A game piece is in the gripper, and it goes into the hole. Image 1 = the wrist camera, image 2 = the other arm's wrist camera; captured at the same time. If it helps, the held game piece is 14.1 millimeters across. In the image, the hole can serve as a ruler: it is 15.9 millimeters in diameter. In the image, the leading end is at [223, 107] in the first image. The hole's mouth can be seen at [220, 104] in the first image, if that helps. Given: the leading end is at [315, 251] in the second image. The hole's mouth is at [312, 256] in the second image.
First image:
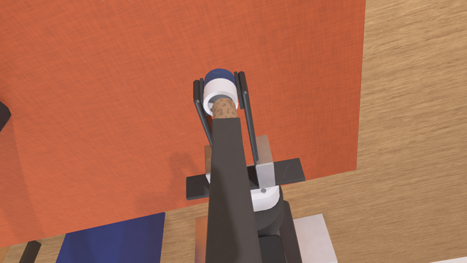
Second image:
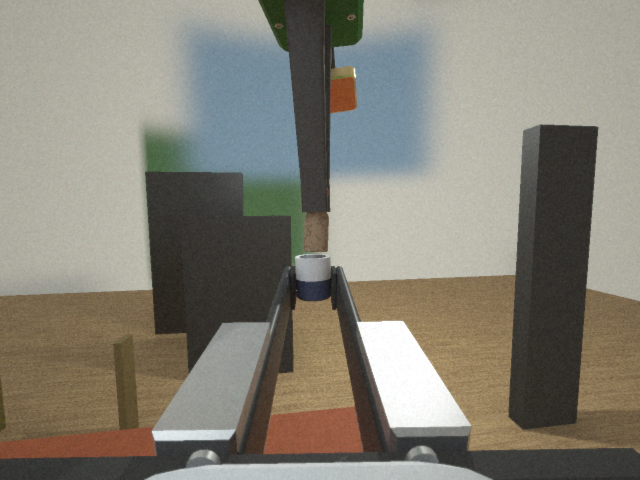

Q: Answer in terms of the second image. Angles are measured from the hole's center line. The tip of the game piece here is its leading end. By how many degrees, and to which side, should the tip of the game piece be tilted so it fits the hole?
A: 3° to the right

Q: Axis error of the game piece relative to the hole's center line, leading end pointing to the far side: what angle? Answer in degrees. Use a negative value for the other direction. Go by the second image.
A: -3

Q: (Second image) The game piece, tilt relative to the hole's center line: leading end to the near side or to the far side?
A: Near side
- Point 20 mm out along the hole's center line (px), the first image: [221, 128]
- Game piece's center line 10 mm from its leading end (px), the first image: [225, 117]
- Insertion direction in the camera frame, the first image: [-0.06, -0.71, 0.70]
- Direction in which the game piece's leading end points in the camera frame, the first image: [-0.11, -0.66, 0.74]
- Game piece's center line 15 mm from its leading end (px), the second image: [316, 225]
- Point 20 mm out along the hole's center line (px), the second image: [311, 222]
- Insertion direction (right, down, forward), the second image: [0.03, 1.00, 0.09]
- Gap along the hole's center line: 3.0 mm
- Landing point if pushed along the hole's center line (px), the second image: [315, 256]
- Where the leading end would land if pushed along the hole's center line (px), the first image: [223, 104]

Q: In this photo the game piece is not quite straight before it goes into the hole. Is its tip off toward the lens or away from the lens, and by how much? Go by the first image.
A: Away from the lens, 4°
